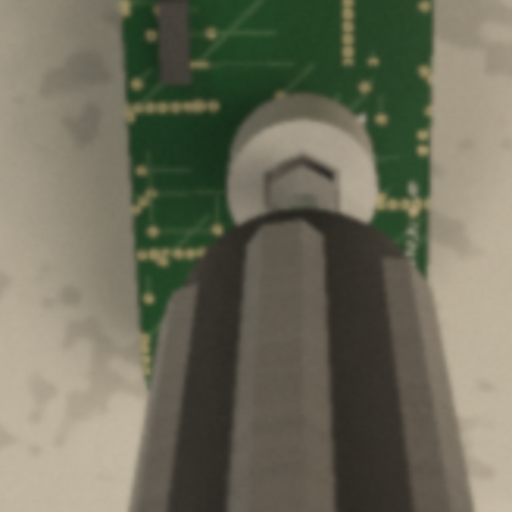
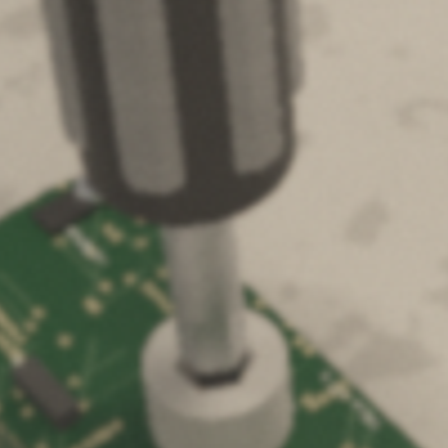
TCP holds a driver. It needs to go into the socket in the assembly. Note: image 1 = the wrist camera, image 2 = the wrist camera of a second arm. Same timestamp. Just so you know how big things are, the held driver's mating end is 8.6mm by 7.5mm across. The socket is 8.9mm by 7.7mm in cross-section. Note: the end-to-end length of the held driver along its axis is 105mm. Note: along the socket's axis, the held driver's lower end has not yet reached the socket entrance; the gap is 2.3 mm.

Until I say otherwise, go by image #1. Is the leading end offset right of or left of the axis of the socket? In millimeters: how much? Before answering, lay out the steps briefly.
Leading end at x=302, y=198, socket at x=302, y=191
Gap along the axis ≈ 2.3 mm
Pushed straight in, it lands at x=302, y=191
Its miss has a component of 0.2 px left
Scale that way ≈ 8.35 px/mm
Offset = 0.2 / 8.35 = 0.0 mm
Answer: 0.0 mm

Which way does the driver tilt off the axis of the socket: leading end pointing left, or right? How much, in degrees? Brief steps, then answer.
Leading end at x=302, y=198
50 mm back along its center line: x=304, y=389
If it were straight, that would be at x=306, y=389
The difference has a component of 1.8 px left
At about 11.14 px/mm, that's 1.8 / 11.14 = 0.2 mm
Its back end leans asin(0.2 / 50) = 0° that way
Answer: 0°
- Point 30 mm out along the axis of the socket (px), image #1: x=304, y=290
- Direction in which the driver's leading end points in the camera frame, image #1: [-0.04, -0.54, 0.84]
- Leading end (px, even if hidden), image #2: x=213, y=349
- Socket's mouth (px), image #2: x=214, y=360
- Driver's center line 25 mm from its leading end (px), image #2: x=196, y=213
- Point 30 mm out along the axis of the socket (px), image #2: x=195, y=196
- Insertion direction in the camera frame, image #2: [0.06, 0.62, 0.78]
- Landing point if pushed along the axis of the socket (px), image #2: x=214, y=361
